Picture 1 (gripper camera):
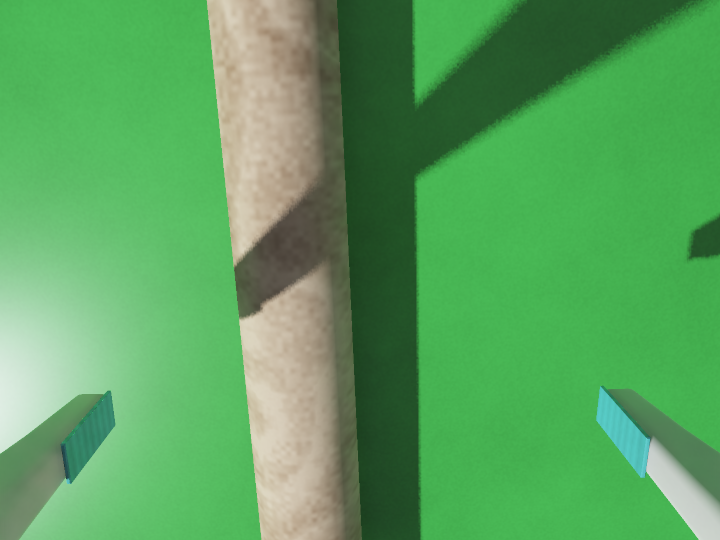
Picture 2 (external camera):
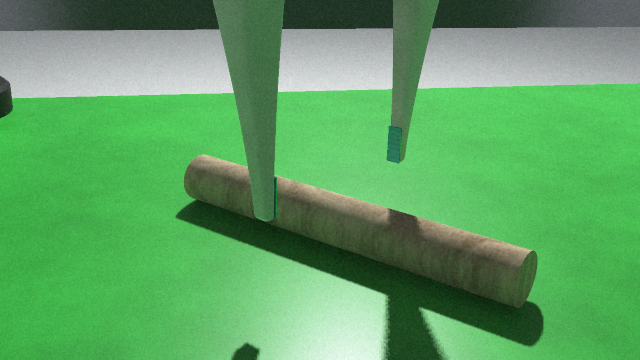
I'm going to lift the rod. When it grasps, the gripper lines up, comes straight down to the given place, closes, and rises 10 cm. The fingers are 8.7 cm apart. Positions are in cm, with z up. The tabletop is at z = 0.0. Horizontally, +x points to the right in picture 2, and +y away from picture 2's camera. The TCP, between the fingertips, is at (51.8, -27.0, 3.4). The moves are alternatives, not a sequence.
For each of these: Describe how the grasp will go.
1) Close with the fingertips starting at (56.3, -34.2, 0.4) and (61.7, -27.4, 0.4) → It's held firmly, and lifts cleanly.
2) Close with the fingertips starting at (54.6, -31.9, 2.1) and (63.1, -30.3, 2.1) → It slips out of the fingers as they lift.
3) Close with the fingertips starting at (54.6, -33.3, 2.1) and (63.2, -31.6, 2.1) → The fingers miss it, and close on air.
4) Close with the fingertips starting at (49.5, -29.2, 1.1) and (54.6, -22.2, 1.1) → It's held firmly, and lifts cleanly.
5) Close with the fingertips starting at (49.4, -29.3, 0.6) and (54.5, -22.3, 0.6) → It's held firmly, and lifts cleanly.
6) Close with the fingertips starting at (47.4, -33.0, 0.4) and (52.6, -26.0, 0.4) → A finger hits the rod on the way in.
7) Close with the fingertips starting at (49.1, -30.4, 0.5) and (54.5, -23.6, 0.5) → It's held firmly, and lifts cleanly.
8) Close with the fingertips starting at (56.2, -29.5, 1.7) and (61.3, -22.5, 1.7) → A finger hits the rod on the way in.
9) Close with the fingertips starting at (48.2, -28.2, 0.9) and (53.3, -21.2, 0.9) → It's held firmly, and lifts cleanly.
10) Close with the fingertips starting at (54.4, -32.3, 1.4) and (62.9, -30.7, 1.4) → It slips out as the fingers close.
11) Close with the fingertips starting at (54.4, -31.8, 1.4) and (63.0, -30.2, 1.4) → It slips out as the fingers close.
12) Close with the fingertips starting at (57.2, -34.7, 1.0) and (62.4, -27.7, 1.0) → The fingers miss it, and close on air.
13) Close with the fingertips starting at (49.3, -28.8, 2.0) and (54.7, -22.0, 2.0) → It slips out of the fingers as they lift.
